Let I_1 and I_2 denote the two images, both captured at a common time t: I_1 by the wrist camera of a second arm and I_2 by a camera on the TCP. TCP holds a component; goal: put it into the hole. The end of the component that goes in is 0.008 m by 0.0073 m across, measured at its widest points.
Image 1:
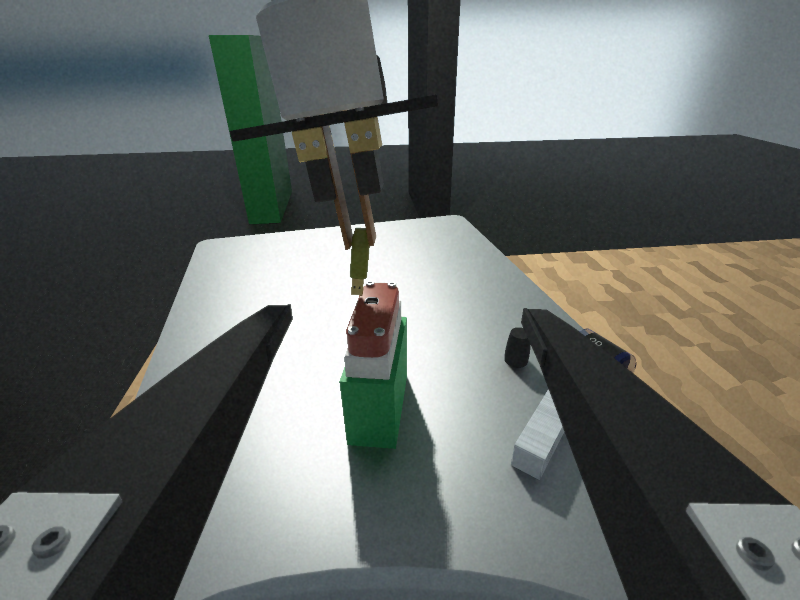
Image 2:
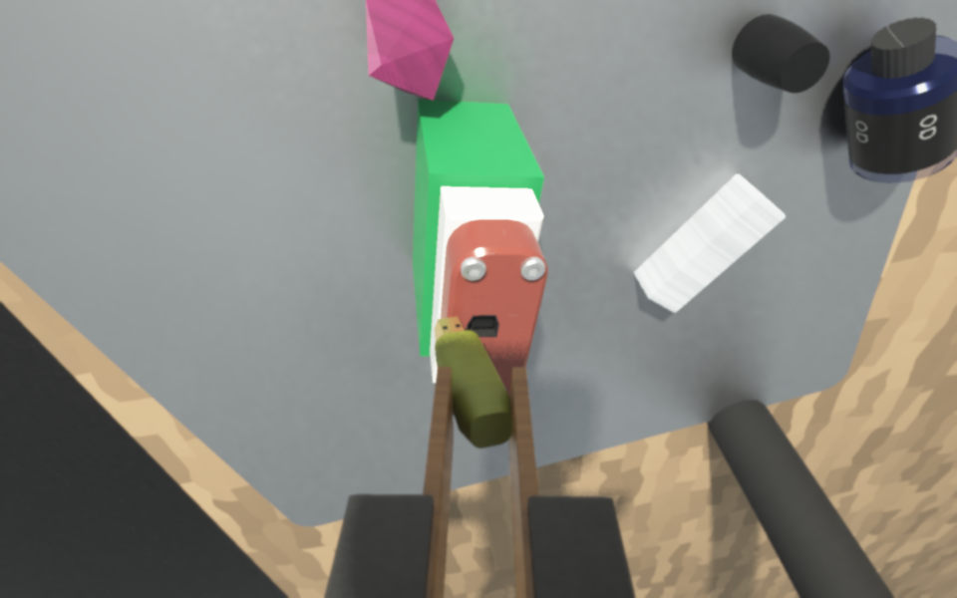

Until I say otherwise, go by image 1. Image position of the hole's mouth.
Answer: (371, 300)
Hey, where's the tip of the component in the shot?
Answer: (357, 294)
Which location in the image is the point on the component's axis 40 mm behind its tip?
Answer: (361, 236)
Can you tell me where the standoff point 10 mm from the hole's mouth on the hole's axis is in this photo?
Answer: (371, 287)
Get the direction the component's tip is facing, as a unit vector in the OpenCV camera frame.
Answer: [-0.11, 0.95, 0.28]
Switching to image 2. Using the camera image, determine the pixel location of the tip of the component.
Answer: (448, 328)
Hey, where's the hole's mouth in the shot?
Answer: (482, 326)
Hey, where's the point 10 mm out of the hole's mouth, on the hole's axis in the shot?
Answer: (488, 351)
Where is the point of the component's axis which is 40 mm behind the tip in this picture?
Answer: (485, 415)
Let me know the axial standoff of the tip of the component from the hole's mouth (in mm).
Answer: 3 mm
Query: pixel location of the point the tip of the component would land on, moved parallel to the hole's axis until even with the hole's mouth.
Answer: (447, 321)
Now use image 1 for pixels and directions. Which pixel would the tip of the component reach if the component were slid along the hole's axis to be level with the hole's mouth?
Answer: (357, 297)
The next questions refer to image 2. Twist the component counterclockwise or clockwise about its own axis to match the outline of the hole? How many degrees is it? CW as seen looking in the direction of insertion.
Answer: clockwise, 5°
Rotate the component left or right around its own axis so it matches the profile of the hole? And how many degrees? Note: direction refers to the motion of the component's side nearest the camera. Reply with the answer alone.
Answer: right, 5°
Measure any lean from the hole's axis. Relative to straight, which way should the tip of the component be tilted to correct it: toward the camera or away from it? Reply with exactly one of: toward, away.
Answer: toward
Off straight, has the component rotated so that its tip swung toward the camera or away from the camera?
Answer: Away from the camera
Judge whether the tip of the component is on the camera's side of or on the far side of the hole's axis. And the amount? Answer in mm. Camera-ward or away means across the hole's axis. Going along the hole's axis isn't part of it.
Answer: camera's side, 5 mm
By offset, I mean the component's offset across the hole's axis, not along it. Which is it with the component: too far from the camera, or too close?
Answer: Too close to the camera, 5 mm.
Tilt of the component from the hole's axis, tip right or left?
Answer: left
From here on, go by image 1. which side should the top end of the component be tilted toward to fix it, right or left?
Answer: left
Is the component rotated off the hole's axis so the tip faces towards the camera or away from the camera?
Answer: towards
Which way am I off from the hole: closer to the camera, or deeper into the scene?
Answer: Deeper into the scene.
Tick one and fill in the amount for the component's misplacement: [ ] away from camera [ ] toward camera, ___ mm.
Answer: Away from camera, 5 mm
